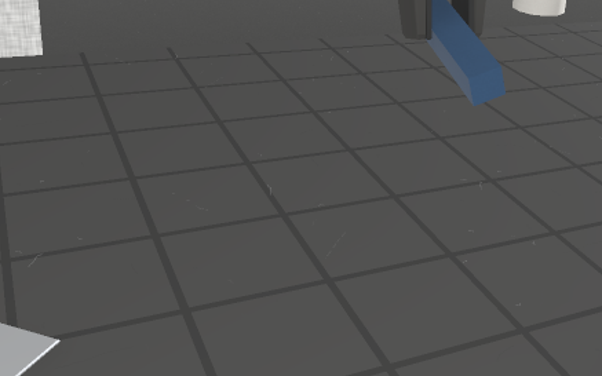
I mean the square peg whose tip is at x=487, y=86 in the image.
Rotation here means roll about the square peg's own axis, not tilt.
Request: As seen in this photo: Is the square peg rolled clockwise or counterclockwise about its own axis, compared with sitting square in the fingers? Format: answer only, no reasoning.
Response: counterclockwise

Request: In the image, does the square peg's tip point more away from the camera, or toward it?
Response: toward

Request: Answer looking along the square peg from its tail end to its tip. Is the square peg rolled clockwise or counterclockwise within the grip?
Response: clockwise

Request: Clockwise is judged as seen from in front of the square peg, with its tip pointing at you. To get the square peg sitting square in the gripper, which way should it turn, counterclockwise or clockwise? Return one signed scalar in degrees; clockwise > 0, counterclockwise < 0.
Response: +21

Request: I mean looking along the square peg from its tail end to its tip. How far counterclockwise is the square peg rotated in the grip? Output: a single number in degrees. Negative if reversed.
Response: -21
